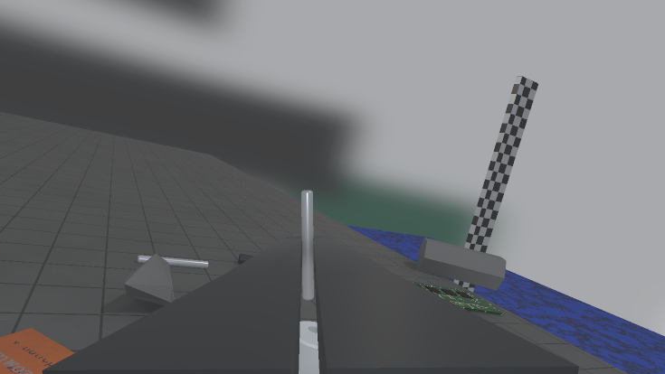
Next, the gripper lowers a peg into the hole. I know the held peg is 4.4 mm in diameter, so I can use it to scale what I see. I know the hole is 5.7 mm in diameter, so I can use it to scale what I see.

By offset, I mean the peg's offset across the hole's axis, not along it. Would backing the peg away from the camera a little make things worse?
No

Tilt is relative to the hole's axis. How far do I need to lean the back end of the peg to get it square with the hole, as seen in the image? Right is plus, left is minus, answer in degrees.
14°
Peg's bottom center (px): [308, 298]
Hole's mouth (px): [314, 329]
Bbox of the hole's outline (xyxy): [307, 326, 321, 333]
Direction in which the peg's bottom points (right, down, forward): [0.01, 0.99, 0.17]
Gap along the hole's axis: 14 mm
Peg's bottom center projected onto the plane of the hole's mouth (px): [300, 331]
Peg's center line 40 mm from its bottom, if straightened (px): [332, 198]
